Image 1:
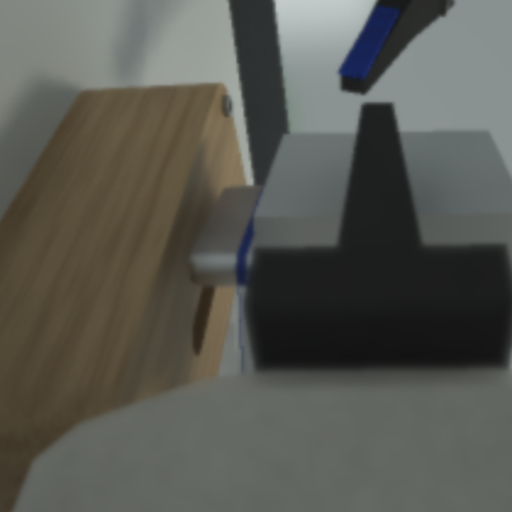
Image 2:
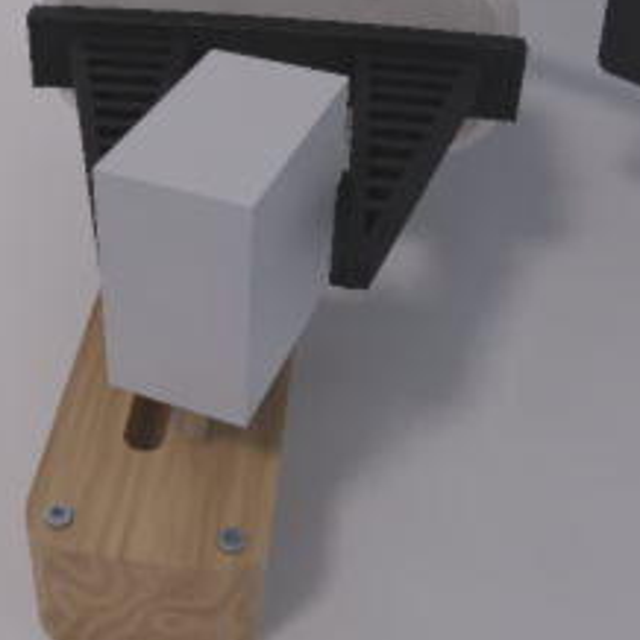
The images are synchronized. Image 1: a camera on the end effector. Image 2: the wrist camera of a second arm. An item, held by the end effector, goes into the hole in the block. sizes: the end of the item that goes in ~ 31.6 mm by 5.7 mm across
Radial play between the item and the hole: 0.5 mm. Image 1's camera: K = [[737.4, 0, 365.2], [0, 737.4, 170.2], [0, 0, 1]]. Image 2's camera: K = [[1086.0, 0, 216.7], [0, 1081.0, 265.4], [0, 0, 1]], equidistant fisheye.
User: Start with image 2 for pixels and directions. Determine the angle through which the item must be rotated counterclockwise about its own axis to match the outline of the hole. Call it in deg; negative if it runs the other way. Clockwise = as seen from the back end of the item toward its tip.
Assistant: 16
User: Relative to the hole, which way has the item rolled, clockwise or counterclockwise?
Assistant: Clockwise
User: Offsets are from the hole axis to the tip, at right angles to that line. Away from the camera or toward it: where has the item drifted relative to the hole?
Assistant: Toward it
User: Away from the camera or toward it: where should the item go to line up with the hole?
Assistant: Away from it
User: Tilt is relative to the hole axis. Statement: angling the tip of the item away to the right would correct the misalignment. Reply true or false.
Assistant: false
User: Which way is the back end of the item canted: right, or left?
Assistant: It's canted left.
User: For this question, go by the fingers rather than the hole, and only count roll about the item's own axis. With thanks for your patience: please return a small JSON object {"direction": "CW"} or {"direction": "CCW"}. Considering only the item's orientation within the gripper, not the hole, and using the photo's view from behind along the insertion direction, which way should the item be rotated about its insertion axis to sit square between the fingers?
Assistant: {"direction": "CCW"}
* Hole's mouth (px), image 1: (211, 278)
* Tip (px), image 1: (210, 231)
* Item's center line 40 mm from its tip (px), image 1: (448, 228)
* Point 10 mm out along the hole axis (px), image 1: (267, 276)
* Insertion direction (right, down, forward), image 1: [-1.00, 0.05, 0.04]
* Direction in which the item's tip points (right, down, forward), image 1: [-1.00, 0.02, 0.02]
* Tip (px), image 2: (226, 378)
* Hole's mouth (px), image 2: (158, 380)
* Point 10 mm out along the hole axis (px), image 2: (159, 335)
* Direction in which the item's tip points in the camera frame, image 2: [-0.01, 0.79, 0.61]
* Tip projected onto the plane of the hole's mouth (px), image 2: (225, 387)
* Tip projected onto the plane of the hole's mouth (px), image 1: (198, 232)
